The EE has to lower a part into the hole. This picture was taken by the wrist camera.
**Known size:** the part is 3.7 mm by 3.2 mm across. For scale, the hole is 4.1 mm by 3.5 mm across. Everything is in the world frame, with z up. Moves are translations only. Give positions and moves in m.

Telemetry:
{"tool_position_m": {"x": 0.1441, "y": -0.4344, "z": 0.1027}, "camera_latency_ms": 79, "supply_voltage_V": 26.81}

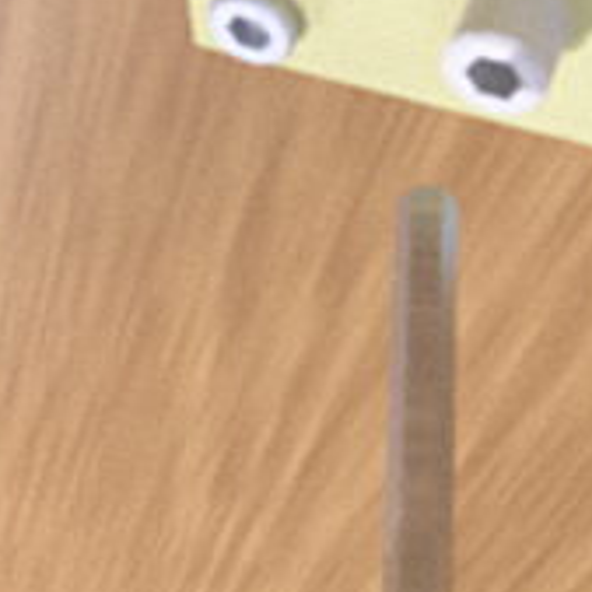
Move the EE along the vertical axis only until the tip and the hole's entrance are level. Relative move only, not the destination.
{"x": 0.0000, "y": 0.0000, "z": -0.0105}
